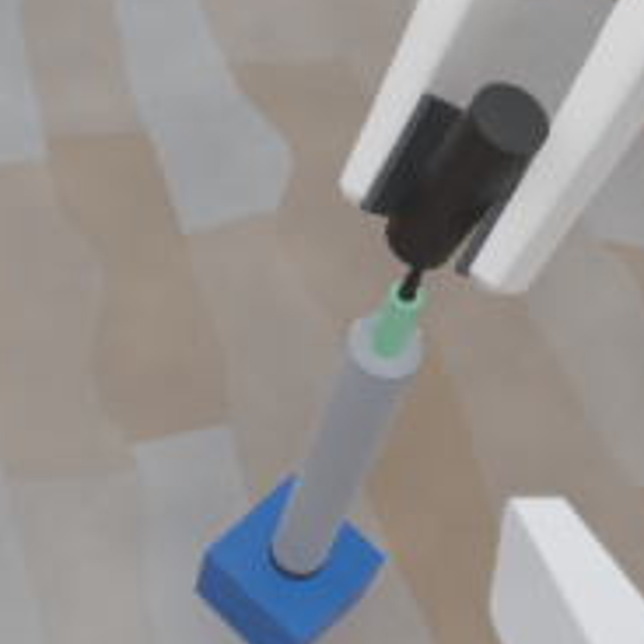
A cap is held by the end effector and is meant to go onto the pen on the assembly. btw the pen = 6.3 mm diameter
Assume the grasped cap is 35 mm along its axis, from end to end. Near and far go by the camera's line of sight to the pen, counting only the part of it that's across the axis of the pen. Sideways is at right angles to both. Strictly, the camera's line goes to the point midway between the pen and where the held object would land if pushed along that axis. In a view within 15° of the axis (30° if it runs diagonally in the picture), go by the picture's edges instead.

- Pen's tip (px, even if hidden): (421, 259)
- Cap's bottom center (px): (418, 238)
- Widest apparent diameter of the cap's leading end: 73 px
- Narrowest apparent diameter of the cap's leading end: 58 px
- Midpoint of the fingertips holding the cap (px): (427, 244)
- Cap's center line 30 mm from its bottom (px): (496, 137)
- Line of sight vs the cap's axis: 36°
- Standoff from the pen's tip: 3 mm
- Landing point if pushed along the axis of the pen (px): (413, 251)
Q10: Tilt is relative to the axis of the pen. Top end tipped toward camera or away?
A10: toward
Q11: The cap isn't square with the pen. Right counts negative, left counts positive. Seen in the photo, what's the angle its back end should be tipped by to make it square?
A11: 9°
